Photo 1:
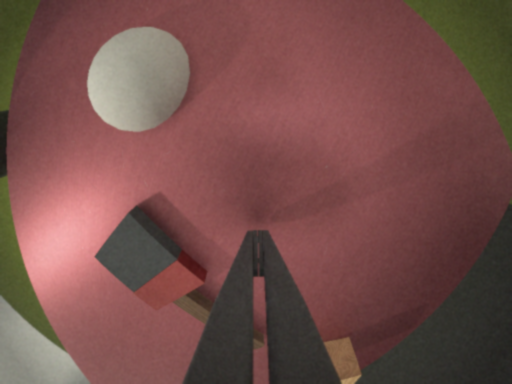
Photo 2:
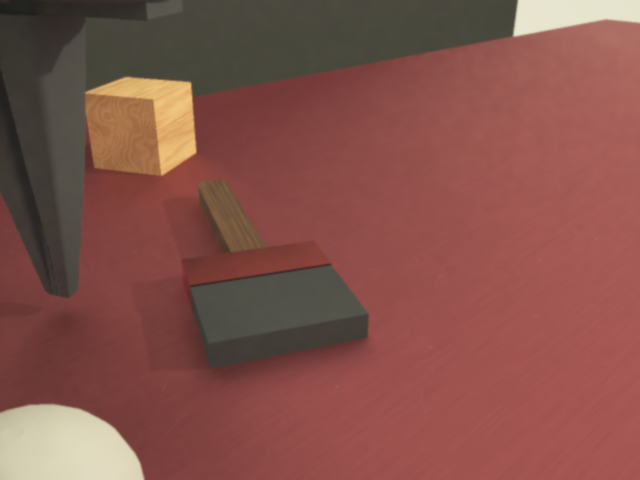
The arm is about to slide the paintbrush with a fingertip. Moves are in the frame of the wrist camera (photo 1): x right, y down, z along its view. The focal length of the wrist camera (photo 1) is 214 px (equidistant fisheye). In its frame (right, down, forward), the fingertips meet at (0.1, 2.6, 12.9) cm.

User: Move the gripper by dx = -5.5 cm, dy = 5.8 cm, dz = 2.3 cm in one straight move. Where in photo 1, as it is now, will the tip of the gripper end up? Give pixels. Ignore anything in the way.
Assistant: (189, 296)

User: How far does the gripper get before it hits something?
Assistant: About 4.8 cm
